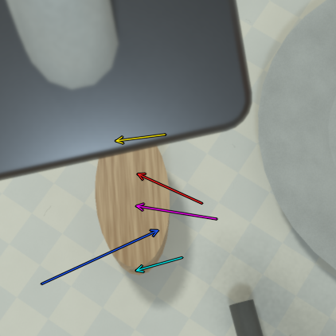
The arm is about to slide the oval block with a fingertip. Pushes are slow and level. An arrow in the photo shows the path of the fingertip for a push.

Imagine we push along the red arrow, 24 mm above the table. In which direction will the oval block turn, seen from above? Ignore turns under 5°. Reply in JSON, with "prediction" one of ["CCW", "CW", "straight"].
{"prediction": "CCW"}
